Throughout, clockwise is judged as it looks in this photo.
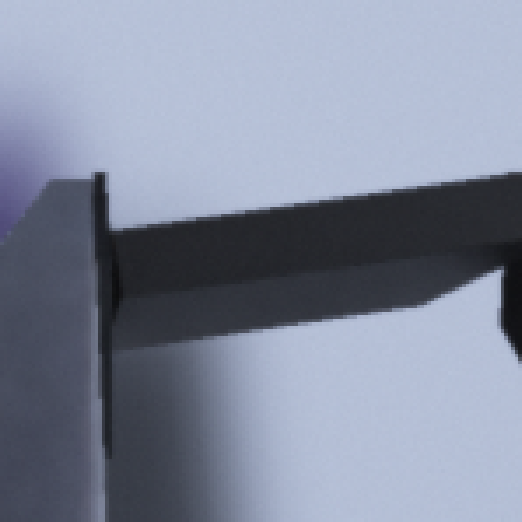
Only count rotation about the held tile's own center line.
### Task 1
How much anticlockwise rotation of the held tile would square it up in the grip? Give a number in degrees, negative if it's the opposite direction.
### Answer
-8

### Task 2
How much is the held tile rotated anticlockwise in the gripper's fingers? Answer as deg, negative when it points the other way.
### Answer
8
